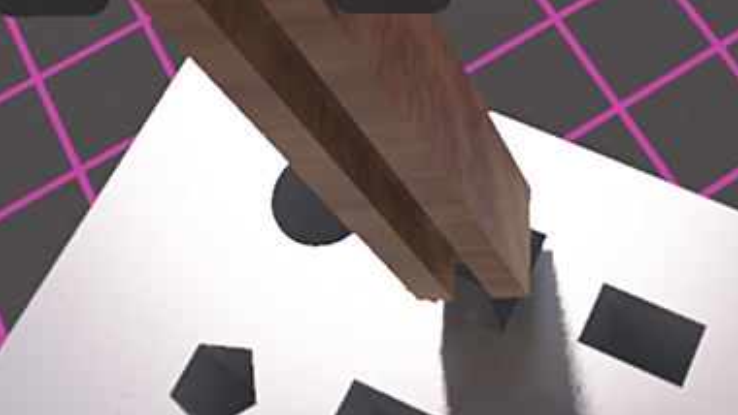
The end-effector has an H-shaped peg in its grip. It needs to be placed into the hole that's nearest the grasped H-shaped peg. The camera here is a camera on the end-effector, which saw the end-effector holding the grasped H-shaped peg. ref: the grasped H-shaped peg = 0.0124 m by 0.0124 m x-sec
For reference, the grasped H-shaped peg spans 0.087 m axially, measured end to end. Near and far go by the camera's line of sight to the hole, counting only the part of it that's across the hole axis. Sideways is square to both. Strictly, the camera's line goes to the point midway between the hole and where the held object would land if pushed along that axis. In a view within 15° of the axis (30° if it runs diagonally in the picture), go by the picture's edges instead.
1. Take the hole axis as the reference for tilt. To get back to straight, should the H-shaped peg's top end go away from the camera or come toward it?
Toward
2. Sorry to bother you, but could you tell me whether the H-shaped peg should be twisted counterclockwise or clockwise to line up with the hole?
Clockwise
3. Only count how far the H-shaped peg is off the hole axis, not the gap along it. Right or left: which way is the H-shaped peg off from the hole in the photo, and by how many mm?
Right, 1 mm
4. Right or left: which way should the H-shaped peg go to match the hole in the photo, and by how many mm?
Left, 1 mm
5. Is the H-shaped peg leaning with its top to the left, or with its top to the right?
Top to the left
